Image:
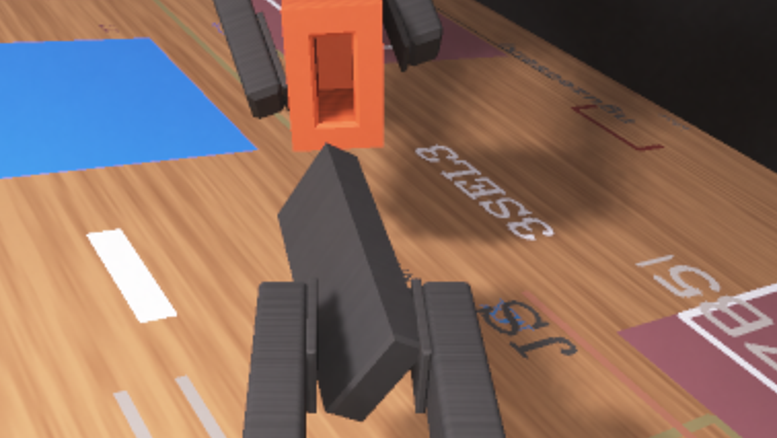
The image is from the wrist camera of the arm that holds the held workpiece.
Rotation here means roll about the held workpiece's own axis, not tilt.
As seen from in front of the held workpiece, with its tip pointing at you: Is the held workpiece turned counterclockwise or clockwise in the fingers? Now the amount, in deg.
Counterclockwise, 32°
